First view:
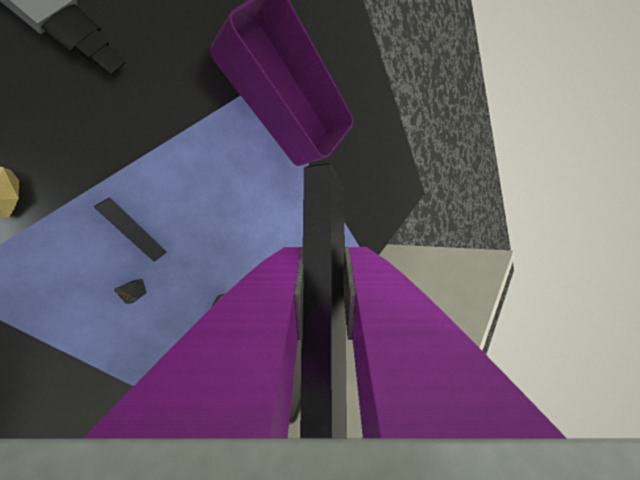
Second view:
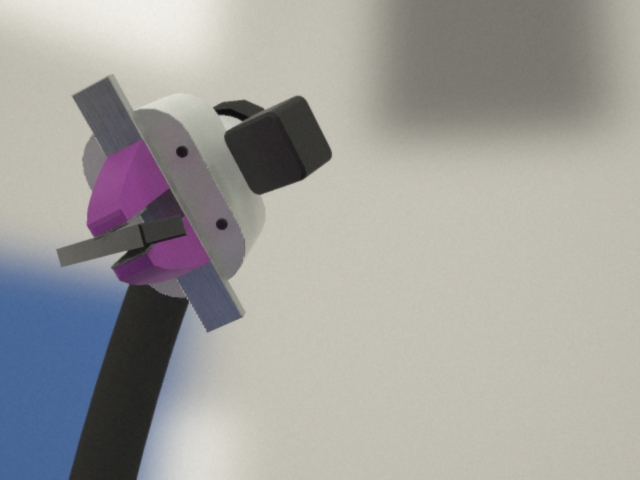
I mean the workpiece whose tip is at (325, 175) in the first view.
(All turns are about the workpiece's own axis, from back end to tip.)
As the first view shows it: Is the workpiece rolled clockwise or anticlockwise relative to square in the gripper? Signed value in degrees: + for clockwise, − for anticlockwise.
-16
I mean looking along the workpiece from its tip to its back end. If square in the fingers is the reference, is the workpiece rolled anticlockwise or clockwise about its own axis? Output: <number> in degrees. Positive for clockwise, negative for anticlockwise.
16
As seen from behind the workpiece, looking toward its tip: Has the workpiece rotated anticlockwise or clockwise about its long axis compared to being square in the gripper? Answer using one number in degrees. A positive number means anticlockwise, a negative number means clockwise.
16
